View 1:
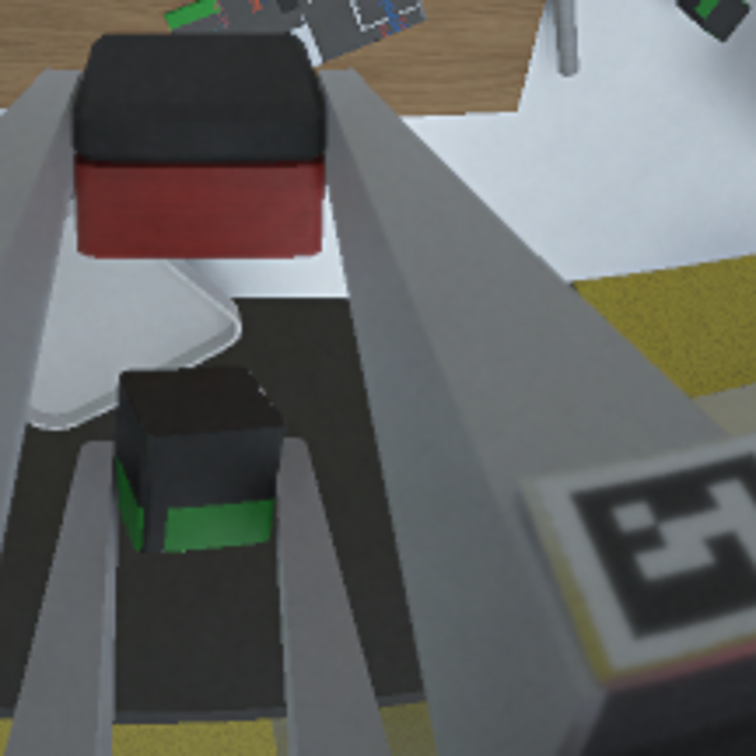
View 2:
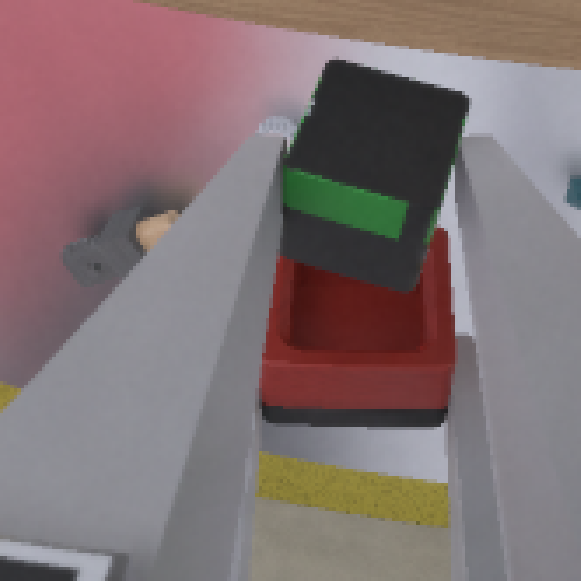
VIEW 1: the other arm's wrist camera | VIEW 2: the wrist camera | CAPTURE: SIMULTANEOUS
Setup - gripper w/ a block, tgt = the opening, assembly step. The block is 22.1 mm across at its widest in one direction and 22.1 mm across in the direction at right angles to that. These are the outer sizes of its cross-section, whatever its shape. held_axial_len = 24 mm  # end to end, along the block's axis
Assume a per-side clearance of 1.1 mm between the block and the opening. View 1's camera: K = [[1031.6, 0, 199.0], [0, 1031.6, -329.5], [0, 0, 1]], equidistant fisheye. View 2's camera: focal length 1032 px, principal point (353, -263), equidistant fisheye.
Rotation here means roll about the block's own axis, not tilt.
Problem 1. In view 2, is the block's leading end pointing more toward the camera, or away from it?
Away

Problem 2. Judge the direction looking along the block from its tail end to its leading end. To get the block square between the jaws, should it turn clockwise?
No

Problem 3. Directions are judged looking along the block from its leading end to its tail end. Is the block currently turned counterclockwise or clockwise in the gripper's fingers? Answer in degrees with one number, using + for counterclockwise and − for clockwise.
15

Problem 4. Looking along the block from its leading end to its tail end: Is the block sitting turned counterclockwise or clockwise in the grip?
Counterclockwise
